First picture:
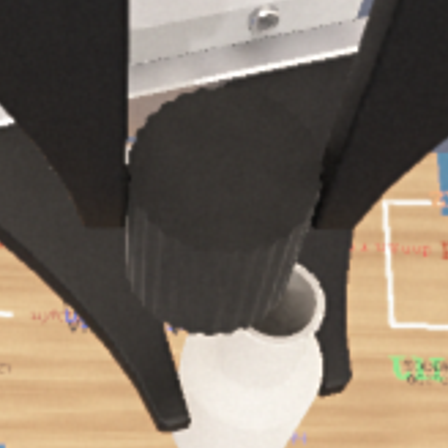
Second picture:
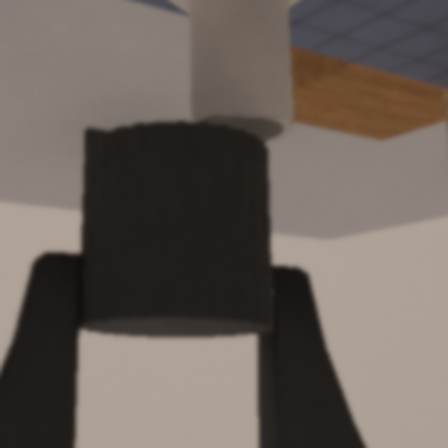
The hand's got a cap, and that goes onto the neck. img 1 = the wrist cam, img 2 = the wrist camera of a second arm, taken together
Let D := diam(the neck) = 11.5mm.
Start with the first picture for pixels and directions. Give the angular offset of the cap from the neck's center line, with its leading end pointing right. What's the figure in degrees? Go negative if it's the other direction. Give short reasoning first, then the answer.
Leading end at [208, 260]
10 mm back along its center line: [216, 214]
If it were straight, that would be at [218, 216]
The difference has a component of 2.3 px left
At about 9.34 px/mm, that's 2.3 / 9.34 = 0.2 mm
Its back end leans asin(0.2 / 10) = 1° that way, so its leading end points right
So: +1
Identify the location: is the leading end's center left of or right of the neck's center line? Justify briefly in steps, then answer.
Leading end at [208, 260], neck at [277, 301]
Gap along the axis ≈ 4.1 mm
Pushed straight on, it lands at [204, 277]
Its miss has a component of 76.6 px left
Scale that way ≈ 8.33 px/mm
Offset = 76.6 / 8.33 = 9.2 mm
So: Left
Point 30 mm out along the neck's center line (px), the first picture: [335, 155]
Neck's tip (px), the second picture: [242, 130]
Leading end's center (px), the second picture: [175, 152]
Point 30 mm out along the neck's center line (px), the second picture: [250, 407]
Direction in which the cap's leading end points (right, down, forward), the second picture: [0.01, -0.96, 0.28]
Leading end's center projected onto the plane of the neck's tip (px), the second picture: [175, 115]
